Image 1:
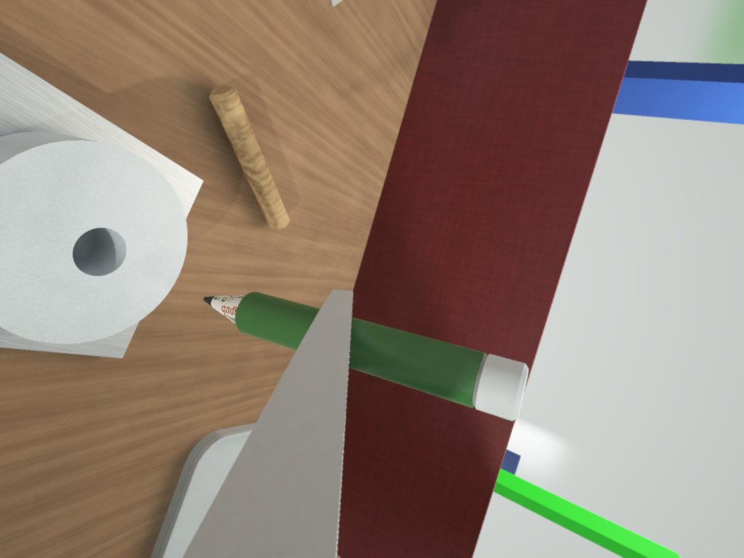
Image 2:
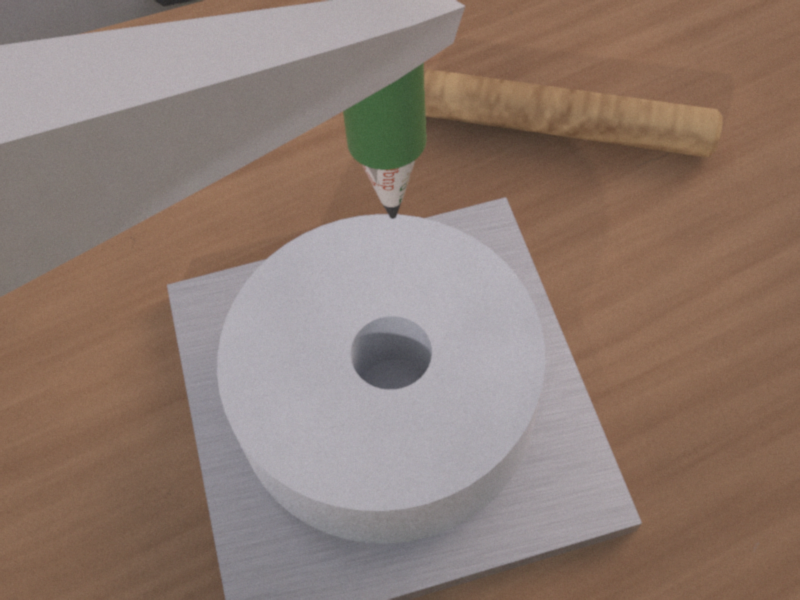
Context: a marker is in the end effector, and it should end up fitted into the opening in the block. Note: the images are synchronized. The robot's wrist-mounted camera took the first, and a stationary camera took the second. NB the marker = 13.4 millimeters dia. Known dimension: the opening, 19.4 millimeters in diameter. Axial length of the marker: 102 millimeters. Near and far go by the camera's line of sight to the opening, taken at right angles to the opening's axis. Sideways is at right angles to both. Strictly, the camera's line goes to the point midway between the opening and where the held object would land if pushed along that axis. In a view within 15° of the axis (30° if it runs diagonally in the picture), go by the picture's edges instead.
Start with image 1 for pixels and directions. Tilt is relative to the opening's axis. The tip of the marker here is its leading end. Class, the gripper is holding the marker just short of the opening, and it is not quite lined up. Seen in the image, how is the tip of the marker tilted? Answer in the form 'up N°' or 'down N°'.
down 5°

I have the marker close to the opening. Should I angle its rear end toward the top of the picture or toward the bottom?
Bottom

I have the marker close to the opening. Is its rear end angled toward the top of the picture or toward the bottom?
Top

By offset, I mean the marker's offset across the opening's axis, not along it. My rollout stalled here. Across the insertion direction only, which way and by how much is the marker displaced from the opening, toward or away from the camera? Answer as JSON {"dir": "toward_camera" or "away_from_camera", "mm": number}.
{"dir": "away_from_camera", "mm": 3.0}
